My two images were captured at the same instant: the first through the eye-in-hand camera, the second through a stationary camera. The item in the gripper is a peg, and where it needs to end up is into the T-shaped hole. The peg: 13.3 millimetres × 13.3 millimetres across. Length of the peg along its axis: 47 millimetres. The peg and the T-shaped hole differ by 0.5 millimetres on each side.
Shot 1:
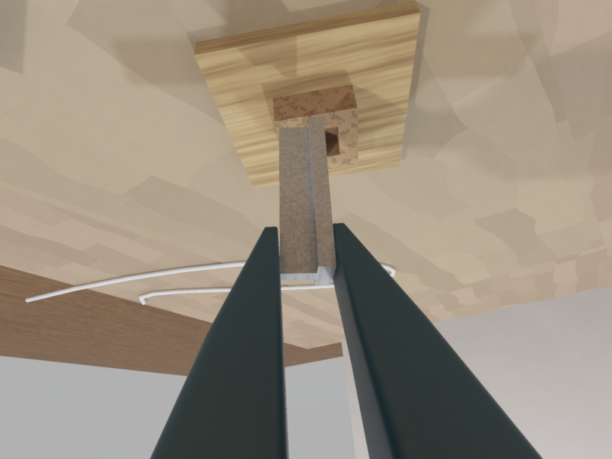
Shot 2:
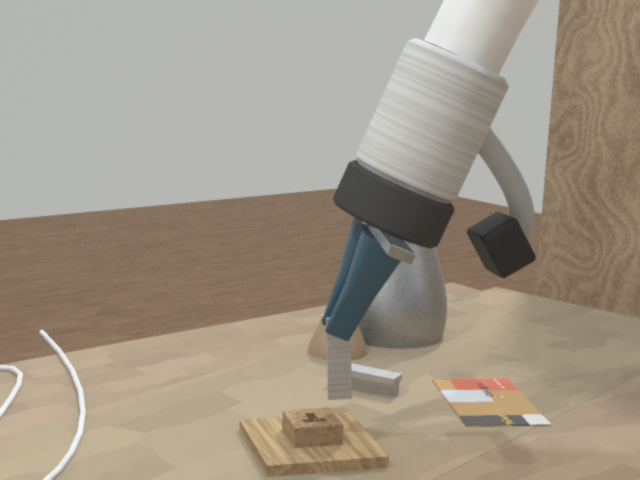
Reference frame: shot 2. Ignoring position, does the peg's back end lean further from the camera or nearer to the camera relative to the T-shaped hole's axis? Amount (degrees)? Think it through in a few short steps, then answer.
If it were straight, the peg would be seen about 70° from end-on
It's seen about 72° from end-on
Its back end leans 72 - 70 = 2° further from the camera, so its tip points nearer to the camera
So: 2° further
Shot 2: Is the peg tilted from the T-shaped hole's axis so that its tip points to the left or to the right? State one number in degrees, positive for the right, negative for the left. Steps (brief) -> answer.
Tip at [338, 395]
30 mm back along its center line: [337, 345]
If it were straight, that would be at [341, 345]
The difference has a component of 3.4 px to the left
At about 1.76 px/mm, that's 3.4 / 1.76 = 1.9 mm
Its back end leans asin(1.9 / 30) = 4° that way, so its tip points to the right
So: 4
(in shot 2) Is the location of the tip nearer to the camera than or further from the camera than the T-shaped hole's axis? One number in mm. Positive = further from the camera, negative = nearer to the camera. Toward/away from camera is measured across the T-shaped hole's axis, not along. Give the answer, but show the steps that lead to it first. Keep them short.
Shot 2: tip at [338, 395], T-shaped hole at [312, 417]
Shot 1: tip at [300, 132], T-shaped hole at [319, 144]
Let g be the gap along the axis, d the offset away from shot 2's camera, and s the offset to the right in shot 2
s ≈ 14.3 mm
In shot 2 it looks 12.8 mm out along the axis: 0.94 g + 0.35 d = 12.8
In shot 1 it looks -5.5 mm across the axis (right is positive): -0.96 d + 0.29 s = -5.5
Solving: g = 9.9 mm, d = 10.0 mm
So: 10.0
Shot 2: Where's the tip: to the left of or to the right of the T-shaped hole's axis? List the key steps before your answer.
Tip at [338, 395], T-shaped hole at [312, 417]
Gap along the axis ≈ 10.0 mm
Pushed straight in, it lands at [337, 412]
Its miss has a component of 25.1 px to the right
Scale that way ≈ 1.75 px/mm
Offset = 25.1 / 1.75 = 14.3 mm
So: Right
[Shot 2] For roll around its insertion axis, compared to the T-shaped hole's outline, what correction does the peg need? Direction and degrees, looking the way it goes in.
Counterclockwise 10°
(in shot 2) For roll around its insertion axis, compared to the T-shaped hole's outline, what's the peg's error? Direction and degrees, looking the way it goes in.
Clockwise 10°
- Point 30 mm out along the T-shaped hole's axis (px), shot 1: [328, 212]
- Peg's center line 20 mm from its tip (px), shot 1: [302, 186]
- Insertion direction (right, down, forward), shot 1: [-0.07, -0.86, 0.51]
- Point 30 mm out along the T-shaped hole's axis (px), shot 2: [314, 366]
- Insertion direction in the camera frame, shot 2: [-0.04, 0.98, 0.20]
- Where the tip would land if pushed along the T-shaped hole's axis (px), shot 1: [298, 111]
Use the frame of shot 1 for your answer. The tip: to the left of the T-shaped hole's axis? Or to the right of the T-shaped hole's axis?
Left
